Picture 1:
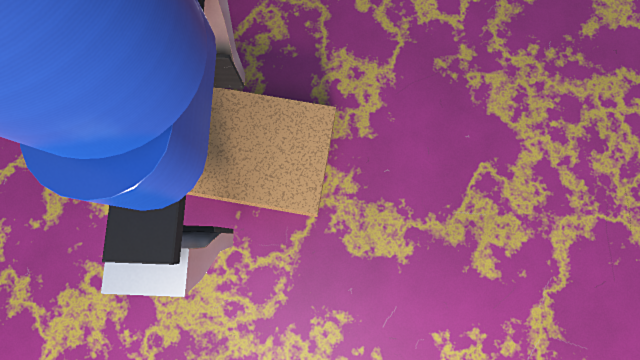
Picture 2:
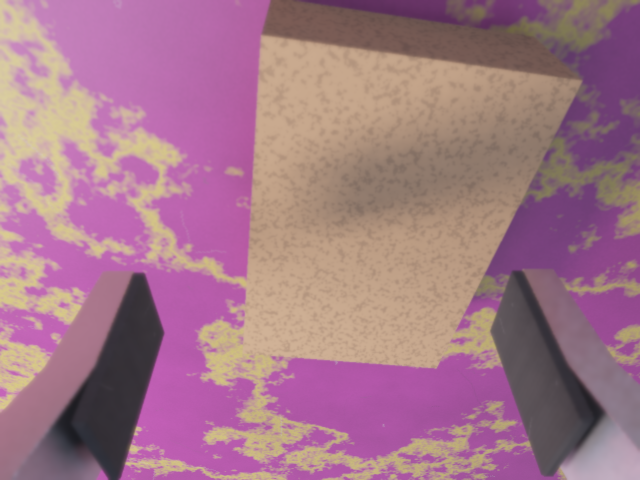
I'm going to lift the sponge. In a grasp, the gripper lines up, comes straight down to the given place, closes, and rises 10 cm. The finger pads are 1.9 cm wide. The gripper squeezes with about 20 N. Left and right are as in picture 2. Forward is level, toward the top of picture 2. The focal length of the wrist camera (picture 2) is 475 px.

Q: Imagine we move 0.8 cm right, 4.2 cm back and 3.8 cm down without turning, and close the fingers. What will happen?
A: It's held firmly, and lifts cleanly.
